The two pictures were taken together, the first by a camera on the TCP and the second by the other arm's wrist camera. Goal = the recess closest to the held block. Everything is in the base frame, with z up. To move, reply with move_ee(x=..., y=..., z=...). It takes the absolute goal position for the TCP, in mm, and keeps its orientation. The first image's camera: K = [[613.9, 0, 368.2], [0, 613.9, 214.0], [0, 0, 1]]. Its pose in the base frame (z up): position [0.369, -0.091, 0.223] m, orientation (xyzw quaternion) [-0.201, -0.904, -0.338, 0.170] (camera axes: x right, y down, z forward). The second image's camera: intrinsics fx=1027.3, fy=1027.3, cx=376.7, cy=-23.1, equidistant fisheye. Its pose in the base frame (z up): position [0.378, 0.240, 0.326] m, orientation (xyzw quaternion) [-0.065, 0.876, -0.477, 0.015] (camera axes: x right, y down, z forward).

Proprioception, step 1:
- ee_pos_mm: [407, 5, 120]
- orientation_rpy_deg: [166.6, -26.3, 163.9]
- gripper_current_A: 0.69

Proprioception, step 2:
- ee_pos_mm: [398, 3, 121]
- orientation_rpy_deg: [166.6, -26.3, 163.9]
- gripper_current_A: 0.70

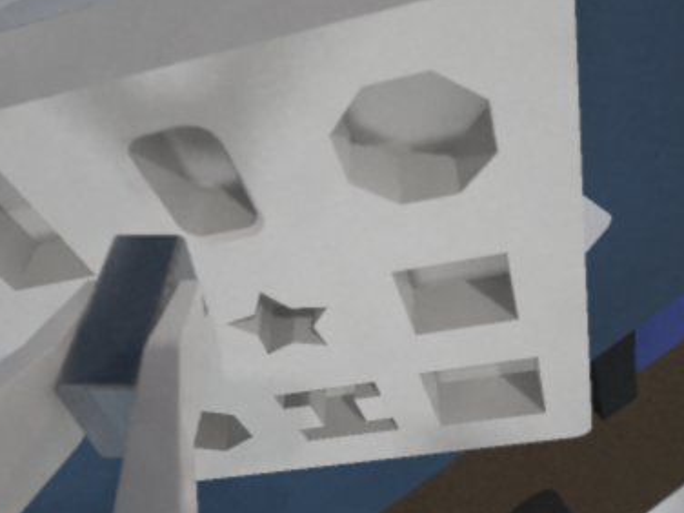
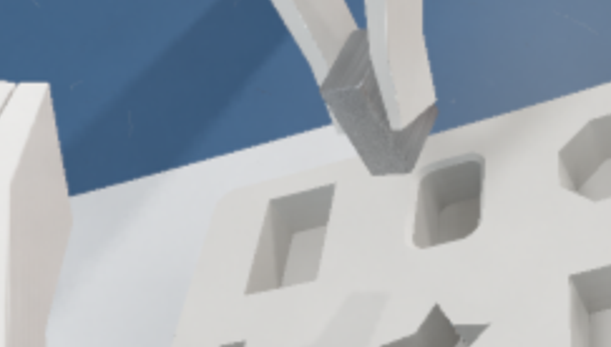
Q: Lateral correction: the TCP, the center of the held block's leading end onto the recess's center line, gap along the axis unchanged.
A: move_ee(x=396, y=3, z=122)

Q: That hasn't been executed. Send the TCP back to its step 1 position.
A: move_ee(x=407, y=5, z=120)

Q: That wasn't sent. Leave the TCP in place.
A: move_ee(x=398, y=3, z=121)
